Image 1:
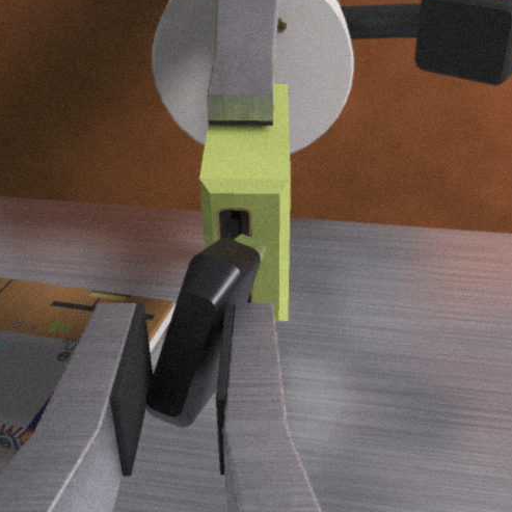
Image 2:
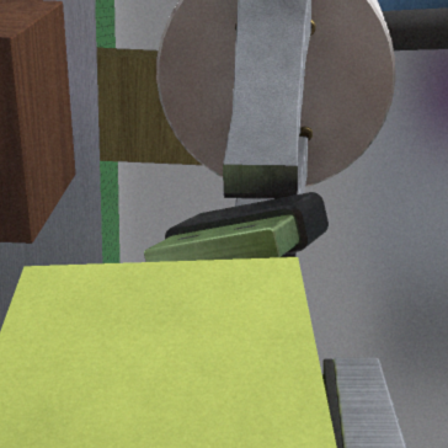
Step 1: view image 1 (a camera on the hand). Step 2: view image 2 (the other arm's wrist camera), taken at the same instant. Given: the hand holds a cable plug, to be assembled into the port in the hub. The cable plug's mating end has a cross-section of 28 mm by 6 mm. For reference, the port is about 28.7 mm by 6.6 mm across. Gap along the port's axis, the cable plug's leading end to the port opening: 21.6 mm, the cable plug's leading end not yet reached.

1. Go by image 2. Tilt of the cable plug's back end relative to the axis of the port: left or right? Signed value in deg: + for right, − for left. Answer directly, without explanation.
+26
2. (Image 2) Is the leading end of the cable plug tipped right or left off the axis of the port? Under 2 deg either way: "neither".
left
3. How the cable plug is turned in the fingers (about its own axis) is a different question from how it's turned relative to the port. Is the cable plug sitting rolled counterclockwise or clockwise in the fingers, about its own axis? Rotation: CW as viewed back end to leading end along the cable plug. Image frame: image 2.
clockwise
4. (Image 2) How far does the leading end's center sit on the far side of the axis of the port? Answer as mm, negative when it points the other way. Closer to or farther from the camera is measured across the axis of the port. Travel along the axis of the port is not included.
-0.9
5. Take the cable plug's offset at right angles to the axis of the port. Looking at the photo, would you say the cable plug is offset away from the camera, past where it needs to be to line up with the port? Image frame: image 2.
No
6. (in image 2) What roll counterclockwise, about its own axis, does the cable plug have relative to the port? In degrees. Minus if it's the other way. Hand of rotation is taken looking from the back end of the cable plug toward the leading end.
-16
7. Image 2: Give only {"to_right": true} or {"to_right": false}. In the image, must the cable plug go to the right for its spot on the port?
{"to_right": false}
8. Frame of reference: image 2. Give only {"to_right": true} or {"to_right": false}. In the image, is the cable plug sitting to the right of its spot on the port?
{"to_right": true}
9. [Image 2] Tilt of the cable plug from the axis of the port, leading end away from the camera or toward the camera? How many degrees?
toward, 11 deg
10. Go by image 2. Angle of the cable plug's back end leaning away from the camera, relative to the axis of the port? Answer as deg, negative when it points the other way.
+11
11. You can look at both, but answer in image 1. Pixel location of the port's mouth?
(235, 261)
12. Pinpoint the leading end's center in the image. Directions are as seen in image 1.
(231, 301)
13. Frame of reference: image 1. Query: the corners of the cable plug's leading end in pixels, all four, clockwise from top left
(239, 232), (267, 243), (224, 367), (197, 356)
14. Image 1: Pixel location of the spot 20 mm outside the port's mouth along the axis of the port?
(231, 320)
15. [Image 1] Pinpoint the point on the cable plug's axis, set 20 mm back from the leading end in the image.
(201, 333)
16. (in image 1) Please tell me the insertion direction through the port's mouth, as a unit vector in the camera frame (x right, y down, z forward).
[-0.03, -0.61, 0.79]
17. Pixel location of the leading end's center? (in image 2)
(209, 254)
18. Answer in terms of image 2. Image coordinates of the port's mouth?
(169, 320)
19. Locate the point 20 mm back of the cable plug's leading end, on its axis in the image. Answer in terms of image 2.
(249, 229)
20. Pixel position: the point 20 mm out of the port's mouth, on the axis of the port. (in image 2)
(172, 261)
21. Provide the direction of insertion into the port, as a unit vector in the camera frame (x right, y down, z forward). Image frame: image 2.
[0.07, 0.54, -0.84]
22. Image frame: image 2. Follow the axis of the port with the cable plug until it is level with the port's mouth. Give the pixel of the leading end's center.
(210, 317)
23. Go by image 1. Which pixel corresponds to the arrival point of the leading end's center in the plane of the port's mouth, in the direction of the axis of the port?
(236, 237)
